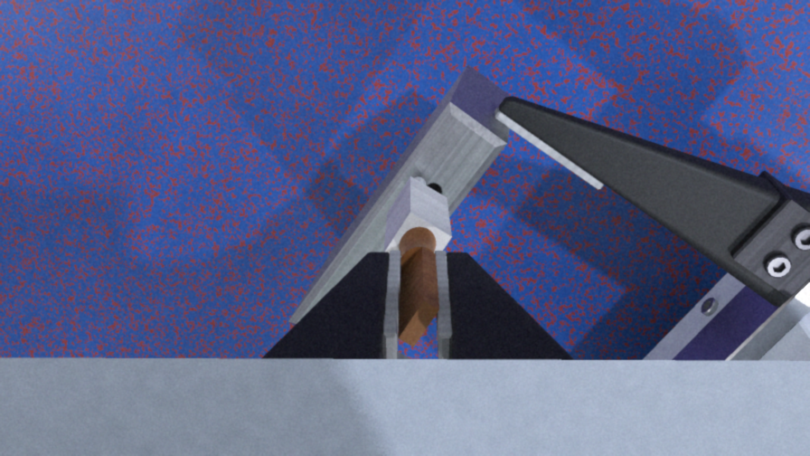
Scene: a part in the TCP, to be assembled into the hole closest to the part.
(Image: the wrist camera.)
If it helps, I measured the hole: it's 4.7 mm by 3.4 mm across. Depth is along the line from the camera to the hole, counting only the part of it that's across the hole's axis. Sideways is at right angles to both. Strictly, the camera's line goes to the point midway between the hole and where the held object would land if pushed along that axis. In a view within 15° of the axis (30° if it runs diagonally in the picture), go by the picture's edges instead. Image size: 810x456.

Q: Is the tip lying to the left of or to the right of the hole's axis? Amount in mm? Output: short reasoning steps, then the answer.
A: Tip at (416, 186), hole at (431, 194)
Gap along the axis ≈ 1.8 mm
Pushed straight in, it lands at (417, 183)
Its miss has a component of 16.7 px to the left
Scale that way ≈ 4.94 px/mm
Offset = 16.7 / 4.94 = 3.4 mm
Final answer: 3.4 mm left
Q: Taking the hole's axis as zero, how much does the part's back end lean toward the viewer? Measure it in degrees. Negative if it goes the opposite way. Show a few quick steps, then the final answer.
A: Tip at (416, 186)
50 mm back along its center line: (418, 280)
If it were straight, that would be at (369, 290)
The difference has a component of 26.1 px toward the viewer
At about 6.14 px/mm, that's 26.1 / 6.14 = 4.3 mm
Its back end leans asin(4.3 / 50) = 5° that way, so its tip points away from the viewer
Final answer: 5
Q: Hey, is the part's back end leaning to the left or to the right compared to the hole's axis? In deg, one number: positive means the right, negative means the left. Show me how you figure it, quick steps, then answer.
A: Tip at (416, 186)
50 mm back along its center line: (418, 280)
If it were straight, that would be at (369, 290)
The difference has a component of 41.1 px to the right
At about 6.83 px/mm, that's 41.1 / 6.83 = 6.0 mm
Its back end leans asin(6.0 / 50) = 7° that way, so its tip points to the left
Final answer: 7
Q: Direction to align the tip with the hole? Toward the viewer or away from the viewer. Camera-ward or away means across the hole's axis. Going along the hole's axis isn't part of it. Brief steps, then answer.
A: Tip at (416, 186), hole at (431, 194)
Gap along the axis ≈ 1.8 mm
Pushed straight in, it lands at (417, 183)
Its miss has a component of 4.4 px toward the viewer
Scale that way ≈ 4.66 px/mm
Offset = 4.4 / 4.66 = 0.9 mm
Final answer: Away
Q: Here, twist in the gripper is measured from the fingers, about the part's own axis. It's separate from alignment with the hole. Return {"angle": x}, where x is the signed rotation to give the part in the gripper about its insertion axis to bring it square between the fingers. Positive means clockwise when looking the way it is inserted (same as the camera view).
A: {"angle": -32}
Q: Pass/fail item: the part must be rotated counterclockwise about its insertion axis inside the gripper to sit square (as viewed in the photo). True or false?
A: True
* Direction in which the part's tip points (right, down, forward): [0.01, -0.32, 0.95]
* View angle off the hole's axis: 20°
